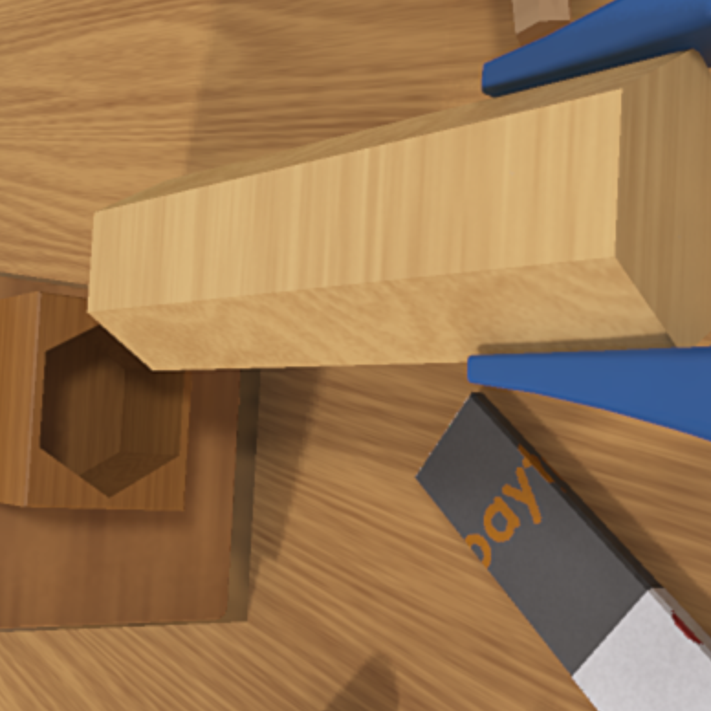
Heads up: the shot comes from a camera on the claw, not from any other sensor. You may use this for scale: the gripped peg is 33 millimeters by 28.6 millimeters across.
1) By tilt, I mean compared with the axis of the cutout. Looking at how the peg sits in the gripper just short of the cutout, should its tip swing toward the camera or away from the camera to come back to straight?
Its tip should swing 6° away from the camera.

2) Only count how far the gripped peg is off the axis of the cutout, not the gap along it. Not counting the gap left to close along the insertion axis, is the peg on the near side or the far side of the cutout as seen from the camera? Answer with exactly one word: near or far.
far

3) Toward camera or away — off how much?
5 mm away from the camera.

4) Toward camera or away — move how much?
5 mm toward the camera.

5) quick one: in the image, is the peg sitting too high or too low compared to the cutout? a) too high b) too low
a

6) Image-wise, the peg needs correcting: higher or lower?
Lower
